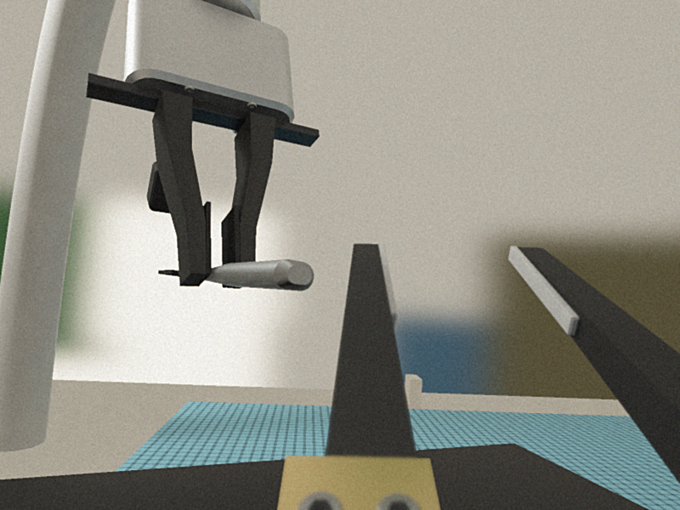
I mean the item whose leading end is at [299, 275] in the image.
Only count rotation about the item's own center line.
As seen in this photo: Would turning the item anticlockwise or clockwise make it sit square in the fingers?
Anticlockwise
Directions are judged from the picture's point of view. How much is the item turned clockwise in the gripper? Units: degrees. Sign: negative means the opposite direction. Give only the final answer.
4.9
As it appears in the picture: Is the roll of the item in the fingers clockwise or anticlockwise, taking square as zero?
Clockwise
